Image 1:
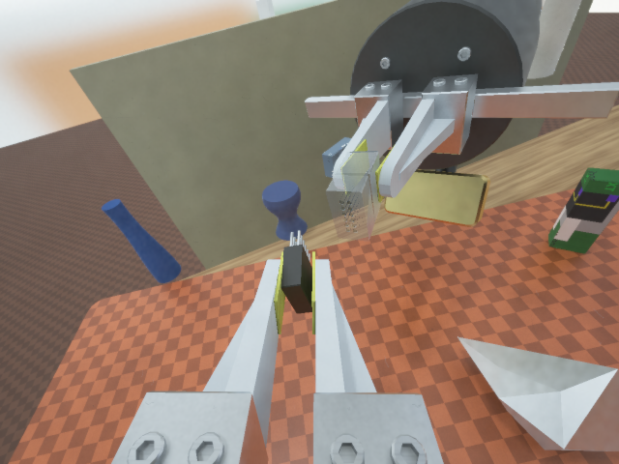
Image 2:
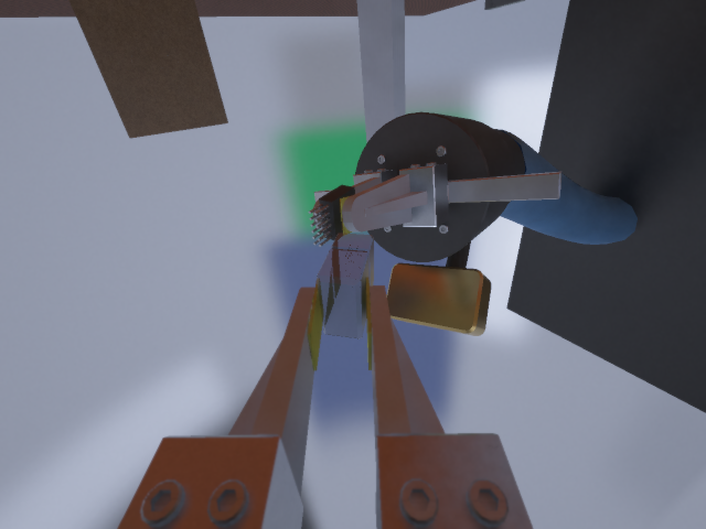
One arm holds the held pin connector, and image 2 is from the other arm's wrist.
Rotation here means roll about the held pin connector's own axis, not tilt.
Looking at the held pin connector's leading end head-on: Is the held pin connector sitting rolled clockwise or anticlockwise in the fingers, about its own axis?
clockwise

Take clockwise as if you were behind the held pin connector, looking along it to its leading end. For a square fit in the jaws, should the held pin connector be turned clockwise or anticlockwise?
clockwise

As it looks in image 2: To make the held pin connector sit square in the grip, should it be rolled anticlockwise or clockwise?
anticlockwise
